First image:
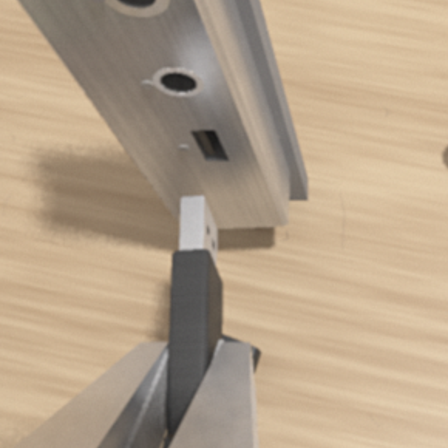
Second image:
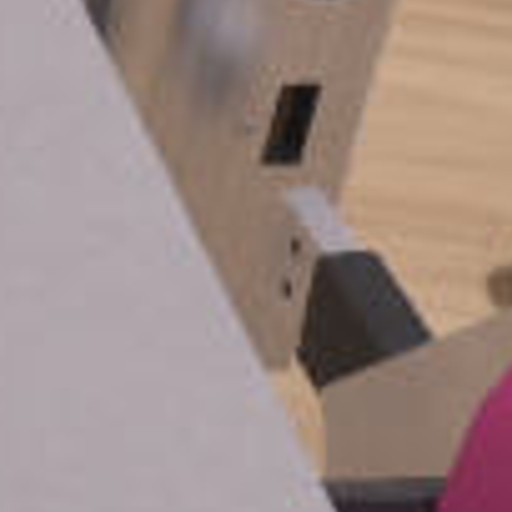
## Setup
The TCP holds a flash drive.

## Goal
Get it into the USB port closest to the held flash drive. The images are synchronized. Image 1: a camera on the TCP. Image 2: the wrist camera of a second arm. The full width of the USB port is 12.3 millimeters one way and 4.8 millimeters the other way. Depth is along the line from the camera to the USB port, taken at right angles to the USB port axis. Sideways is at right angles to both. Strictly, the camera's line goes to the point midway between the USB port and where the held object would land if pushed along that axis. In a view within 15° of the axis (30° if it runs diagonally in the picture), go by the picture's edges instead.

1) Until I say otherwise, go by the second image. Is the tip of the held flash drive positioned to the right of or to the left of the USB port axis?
Left
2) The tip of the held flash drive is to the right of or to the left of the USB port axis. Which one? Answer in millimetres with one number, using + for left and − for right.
4.7
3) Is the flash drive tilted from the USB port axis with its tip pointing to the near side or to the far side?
Far side
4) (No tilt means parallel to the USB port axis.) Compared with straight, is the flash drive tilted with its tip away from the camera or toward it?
It's tilted with its tip away from the camera.
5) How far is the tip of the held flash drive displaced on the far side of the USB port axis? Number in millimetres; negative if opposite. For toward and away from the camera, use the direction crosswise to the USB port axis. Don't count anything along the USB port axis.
2.6
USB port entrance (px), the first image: (210, 146)
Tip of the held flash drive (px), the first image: (199, 213)
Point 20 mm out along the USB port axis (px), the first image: (207, 243)
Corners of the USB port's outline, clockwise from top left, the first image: (189, 130), (215, 129), (229, 160), (206, 161)
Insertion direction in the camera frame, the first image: [-0.02, -0.97, 0.23]
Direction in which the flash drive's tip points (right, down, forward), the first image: [-0.07, -0.92, 0.38]
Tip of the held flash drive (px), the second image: (290, 233)
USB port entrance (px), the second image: (290, 125)
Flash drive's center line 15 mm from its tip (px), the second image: (346, 321)
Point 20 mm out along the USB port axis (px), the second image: (349, 258)
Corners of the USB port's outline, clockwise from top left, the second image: (281, 84), (322, 82), (299, 164), (259, 166)
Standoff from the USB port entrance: 11.8 mm
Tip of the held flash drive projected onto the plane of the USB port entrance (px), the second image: (257, 156)
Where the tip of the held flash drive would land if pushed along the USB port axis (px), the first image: (201, 158)
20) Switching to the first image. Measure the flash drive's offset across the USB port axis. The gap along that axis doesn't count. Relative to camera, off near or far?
Far
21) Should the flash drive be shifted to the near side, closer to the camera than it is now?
Yes
